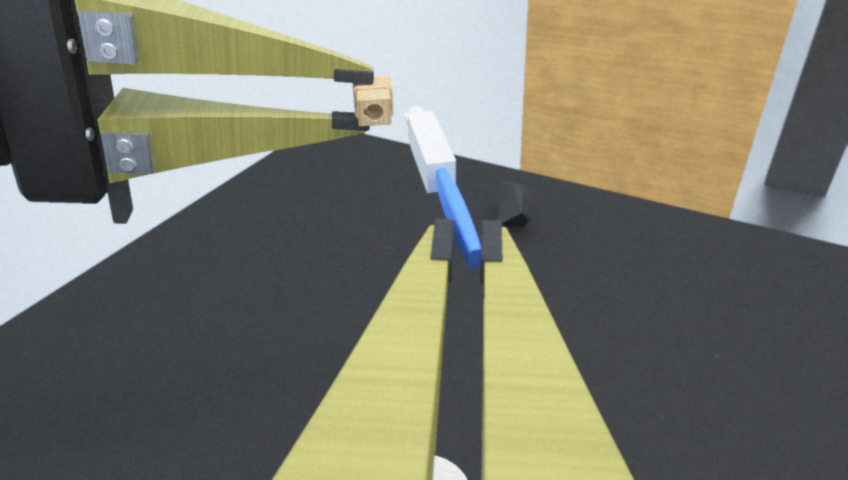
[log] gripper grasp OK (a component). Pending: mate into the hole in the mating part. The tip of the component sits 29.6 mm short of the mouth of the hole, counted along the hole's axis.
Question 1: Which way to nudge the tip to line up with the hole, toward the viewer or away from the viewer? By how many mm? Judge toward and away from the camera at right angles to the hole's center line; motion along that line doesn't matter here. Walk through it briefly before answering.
Tip at (415, 113), hole at (374, 112)
Gap along the axis ≈ 29.6 mm
Pushed straight in, it lands at (408, 84)
Its miss has a component of 22.1 px toward the viewer
Scale that way ≈ 2.39 px/mm
Offset = 22.1 / 2.39 = 9.2 mm
Answer: Away, 9.2 mm

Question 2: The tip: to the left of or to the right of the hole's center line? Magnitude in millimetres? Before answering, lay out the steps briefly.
Tip at (415, 113), hole at (374, 112)
Gap along the axis ≈ 29.6 mm
Pushed straight in, it lands at (408, 84)
Its miss has a component of 37.8 px to the right
Scale that way ≈ 2.49 px/mm
Offset = 37.8 / 2.49 = 15.2 mm
Answer: Right, 15.2 mm

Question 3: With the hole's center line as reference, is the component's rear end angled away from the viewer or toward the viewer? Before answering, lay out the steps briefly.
If it were straight, the component would be seen about 23° from end-on
It's seen about 28° from end-on
Its rear end leans 28 - 23 = 5° away from the viewer, so its tip points toward the viewer
Answer: Away

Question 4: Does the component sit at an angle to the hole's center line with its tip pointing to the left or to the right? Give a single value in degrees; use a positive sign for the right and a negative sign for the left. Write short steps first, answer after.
Tip at (415, 113)
50 mm back along its center line: (446, 189)
If it were straight, that would be at (431, 182)
The difference has a component of 13.7 px to the right
At about 3.46 px/mm, that's 13.7 / 3.46 = 4.0 mm
Its rear end leans asin(4.0 / 50) = 5° that way, so its tip points to the left
Answer: -5
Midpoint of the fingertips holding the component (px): (467, 231)
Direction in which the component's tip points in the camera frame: [-0.19, -0.61, 0.77]
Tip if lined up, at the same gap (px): (377, 144)
